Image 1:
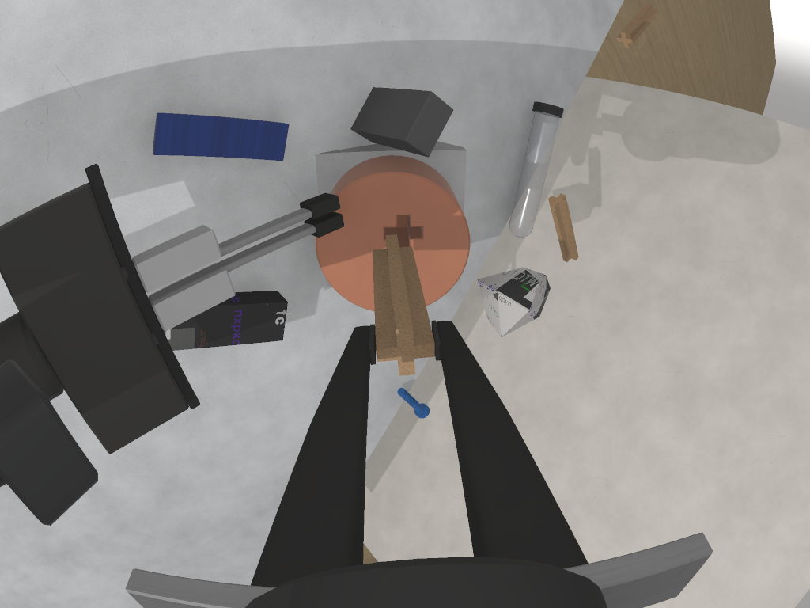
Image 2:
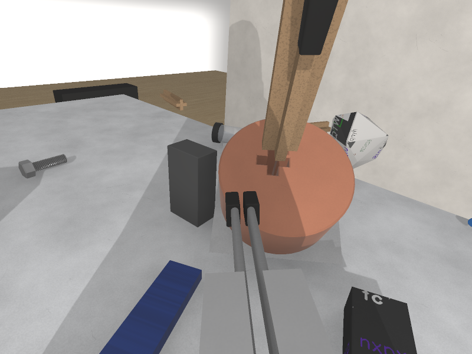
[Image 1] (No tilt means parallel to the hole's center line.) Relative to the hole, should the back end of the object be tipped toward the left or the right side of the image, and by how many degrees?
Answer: Toward the left side, 3 degrees
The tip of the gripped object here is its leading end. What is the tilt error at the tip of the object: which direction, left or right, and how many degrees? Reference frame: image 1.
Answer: Left, 3°
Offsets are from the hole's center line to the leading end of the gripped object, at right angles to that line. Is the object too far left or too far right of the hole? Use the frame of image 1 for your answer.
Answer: left
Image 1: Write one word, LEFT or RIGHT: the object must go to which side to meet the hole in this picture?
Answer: RIGHT
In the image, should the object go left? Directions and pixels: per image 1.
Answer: No
